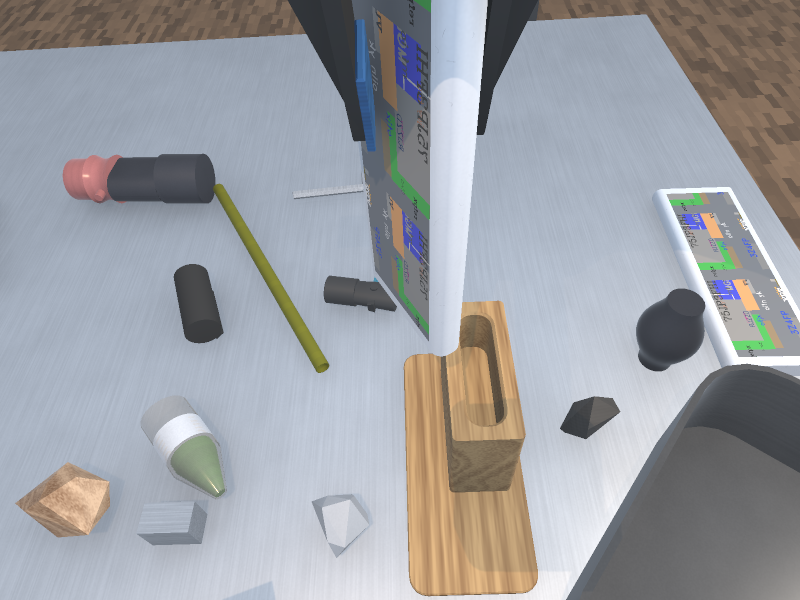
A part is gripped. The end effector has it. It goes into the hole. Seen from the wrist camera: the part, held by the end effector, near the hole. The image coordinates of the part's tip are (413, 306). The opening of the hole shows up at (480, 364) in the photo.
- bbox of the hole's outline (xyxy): [458, 313, 504, 424]
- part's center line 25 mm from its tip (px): (412, 260)
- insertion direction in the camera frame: [0.05, 0.62, 0.78]
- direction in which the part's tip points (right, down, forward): [0.04, 0.61, 0.79]
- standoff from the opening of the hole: 30.4 mm
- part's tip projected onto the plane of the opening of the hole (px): (416, 352)
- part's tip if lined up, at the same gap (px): (485, 319)
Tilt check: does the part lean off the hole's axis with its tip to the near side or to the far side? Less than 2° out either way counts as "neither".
neither
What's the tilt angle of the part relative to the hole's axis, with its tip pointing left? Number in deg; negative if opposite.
1
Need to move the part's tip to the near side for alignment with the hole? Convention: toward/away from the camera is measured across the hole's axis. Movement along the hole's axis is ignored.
yes
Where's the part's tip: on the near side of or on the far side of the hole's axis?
far side
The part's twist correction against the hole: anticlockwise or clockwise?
The twist correction is clockwise.
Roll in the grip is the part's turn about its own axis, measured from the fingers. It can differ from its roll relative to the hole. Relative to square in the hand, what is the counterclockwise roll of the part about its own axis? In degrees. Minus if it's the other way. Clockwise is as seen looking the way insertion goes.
30
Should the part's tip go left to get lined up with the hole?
no
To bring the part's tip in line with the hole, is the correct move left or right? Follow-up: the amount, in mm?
25.9 mm right
